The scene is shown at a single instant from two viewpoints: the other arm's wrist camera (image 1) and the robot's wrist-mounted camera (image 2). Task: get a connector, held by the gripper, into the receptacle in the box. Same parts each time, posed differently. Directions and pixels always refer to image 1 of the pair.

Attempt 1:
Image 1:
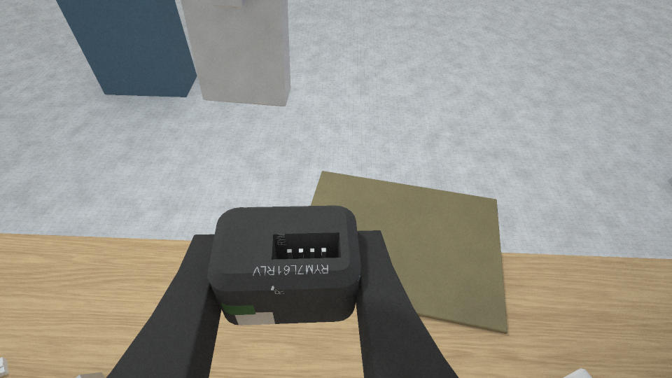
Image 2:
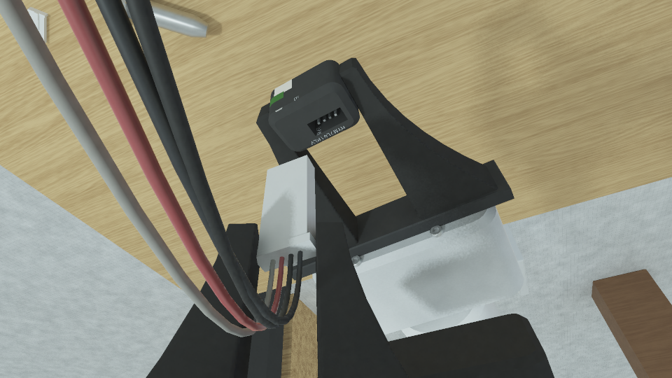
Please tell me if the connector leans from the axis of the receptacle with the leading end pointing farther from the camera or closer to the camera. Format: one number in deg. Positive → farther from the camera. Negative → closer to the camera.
-3.1

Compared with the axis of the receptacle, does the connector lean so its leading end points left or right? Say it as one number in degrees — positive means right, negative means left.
-1.5

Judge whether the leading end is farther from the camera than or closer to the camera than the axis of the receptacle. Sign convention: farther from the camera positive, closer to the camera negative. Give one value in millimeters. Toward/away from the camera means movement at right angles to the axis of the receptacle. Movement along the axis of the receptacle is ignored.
9
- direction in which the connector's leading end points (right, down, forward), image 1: [-0.05, 0.70, 0.71]

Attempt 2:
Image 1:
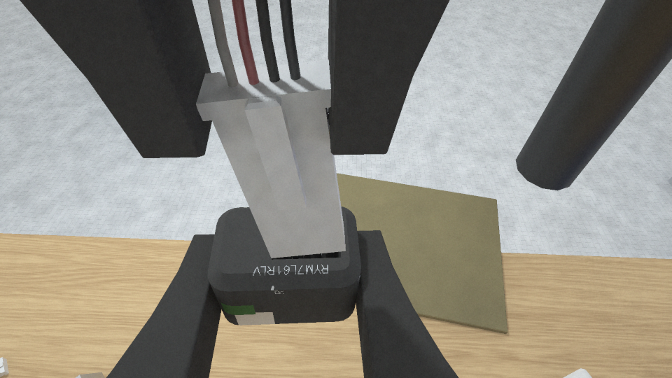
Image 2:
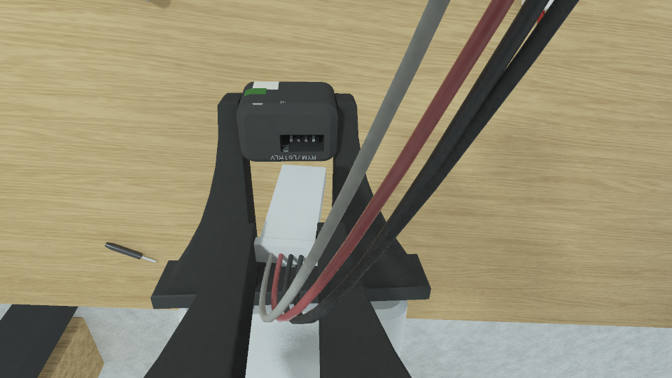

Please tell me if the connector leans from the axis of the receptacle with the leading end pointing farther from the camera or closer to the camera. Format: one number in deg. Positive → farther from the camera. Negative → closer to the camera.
0.1

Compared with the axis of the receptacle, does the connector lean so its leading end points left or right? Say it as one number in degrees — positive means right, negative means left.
7.5

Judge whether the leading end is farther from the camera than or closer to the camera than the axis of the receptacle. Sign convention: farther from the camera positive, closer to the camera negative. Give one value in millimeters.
-4
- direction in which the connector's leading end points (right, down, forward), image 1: [0.09, 0.65, 0.75]
